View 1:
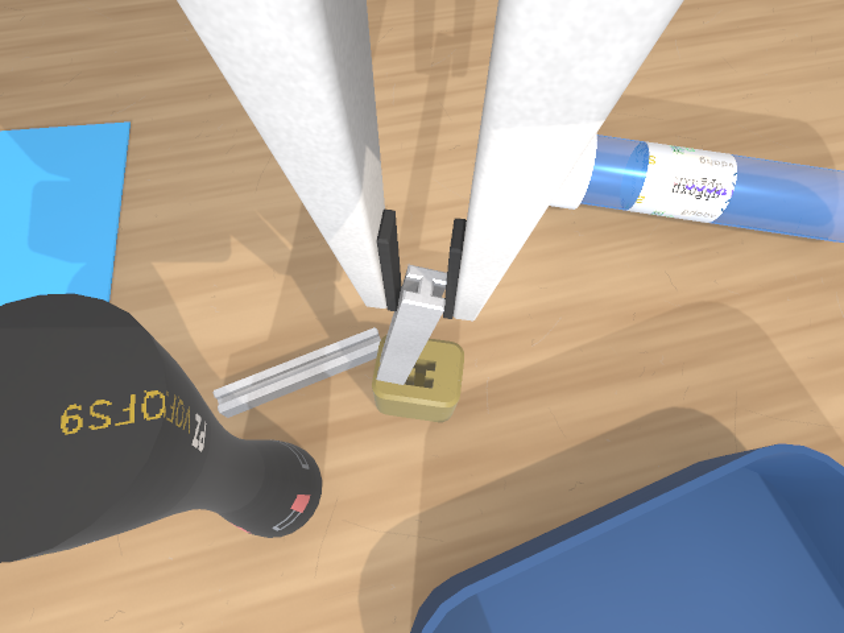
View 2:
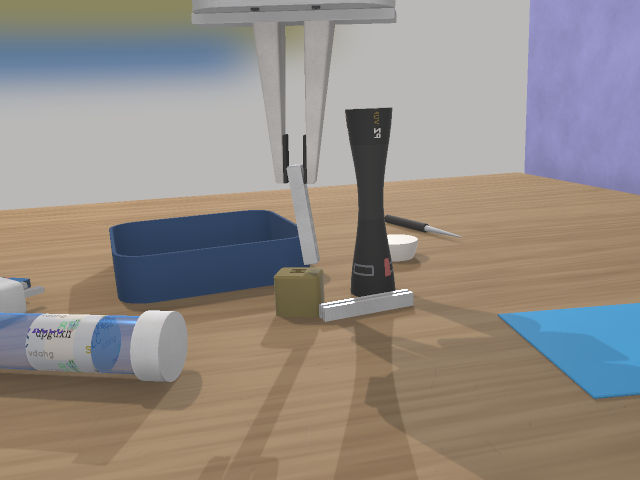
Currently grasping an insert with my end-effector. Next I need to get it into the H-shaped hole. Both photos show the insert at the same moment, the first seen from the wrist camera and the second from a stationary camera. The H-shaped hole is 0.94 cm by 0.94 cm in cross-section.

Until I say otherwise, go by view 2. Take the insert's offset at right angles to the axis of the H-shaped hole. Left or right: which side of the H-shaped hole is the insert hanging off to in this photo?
right
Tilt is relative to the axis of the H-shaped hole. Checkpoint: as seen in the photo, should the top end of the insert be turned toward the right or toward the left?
right
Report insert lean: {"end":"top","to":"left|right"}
{"end":"top","to":"left"}
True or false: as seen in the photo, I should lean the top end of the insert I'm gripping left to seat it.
False
